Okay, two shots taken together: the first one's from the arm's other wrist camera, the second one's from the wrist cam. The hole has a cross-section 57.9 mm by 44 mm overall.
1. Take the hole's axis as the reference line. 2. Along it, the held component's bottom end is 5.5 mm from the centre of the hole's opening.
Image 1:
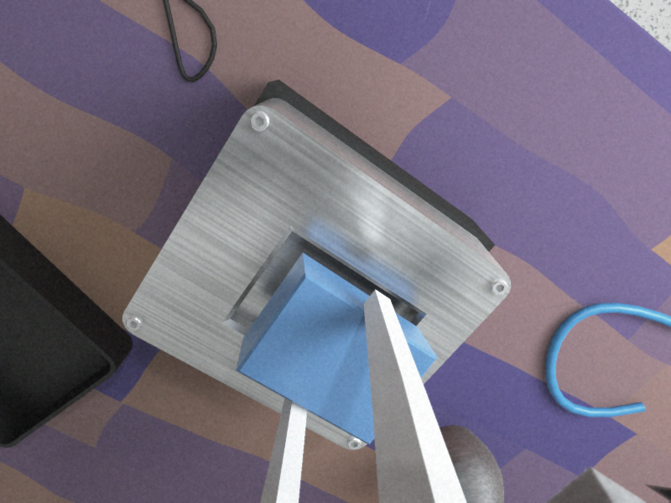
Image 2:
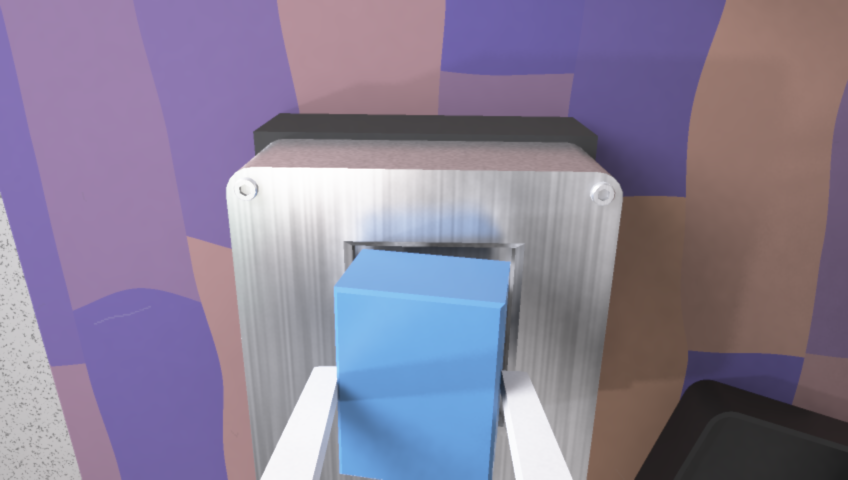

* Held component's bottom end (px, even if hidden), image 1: x=331, y=331
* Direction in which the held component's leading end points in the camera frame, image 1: [-0.10, -0.24, 0.97]
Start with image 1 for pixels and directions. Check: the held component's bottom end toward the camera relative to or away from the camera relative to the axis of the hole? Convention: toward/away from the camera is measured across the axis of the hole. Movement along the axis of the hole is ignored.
Away
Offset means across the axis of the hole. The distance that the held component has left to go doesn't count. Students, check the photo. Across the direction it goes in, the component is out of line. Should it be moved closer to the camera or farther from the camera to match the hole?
Closer
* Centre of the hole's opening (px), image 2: x=432, y=344
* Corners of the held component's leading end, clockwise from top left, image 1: x=303, y=255, x=413, y=326, x=357, y=399, x=247, y=335
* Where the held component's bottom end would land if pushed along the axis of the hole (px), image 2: x=432, y=333
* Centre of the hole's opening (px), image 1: x=324, y=318
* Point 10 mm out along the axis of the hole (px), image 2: x=432, y=364
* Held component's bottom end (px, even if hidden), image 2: x=432, y=343
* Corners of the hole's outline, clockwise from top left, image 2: x=351, y=248, x=516, y=250, x=504, y=431, x=356, y=428
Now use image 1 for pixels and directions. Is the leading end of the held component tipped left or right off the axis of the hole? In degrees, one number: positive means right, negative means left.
-5
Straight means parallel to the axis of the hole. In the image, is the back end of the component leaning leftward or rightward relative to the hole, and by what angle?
Rightward, 5°
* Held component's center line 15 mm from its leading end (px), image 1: x=335, y=349
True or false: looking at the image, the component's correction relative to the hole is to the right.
False
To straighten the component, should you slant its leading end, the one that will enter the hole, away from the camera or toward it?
toward
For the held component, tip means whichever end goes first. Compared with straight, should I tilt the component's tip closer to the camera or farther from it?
Closer to the camera.
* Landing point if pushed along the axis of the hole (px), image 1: x=331, y=323
